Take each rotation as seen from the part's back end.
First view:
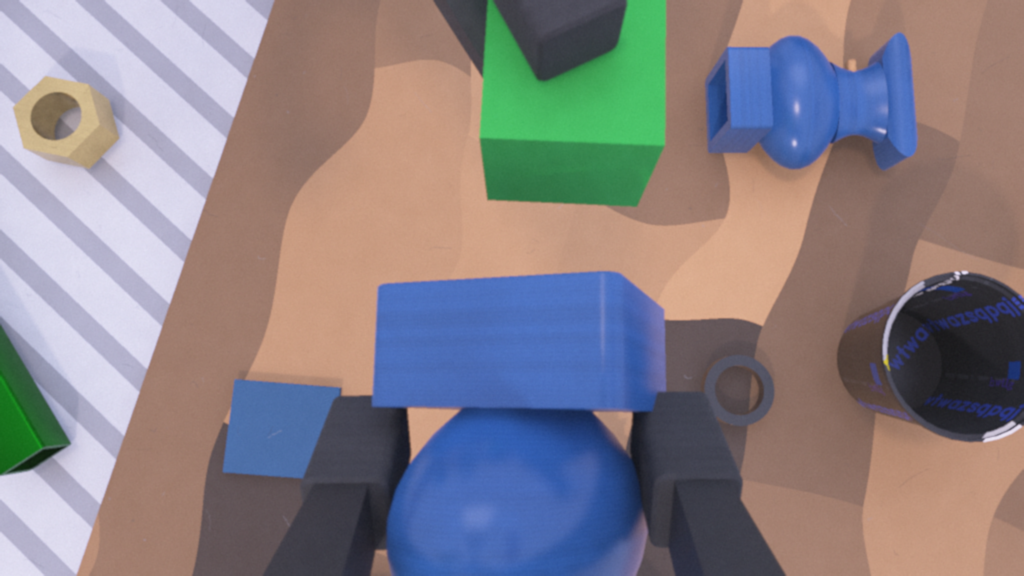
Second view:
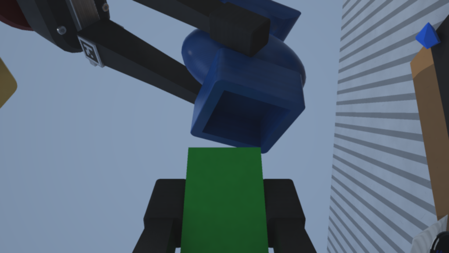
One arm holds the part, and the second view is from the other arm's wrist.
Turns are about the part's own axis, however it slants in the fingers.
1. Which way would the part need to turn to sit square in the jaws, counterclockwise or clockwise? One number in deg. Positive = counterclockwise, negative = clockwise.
-20
